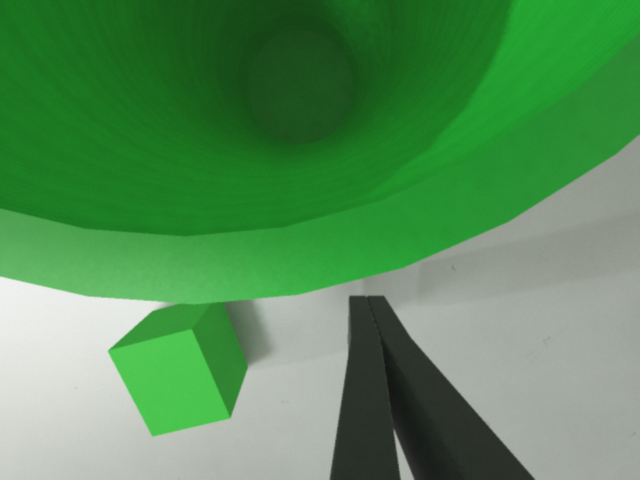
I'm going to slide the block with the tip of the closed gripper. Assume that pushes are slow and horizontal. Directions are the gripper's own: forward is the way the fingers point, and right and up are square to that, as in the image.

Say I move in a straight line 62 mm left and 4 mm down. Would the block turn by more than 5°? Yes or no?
Yes

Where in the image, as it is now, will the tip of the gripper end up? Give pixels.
(200, 328)

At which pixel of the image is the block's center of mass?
(187, 360)
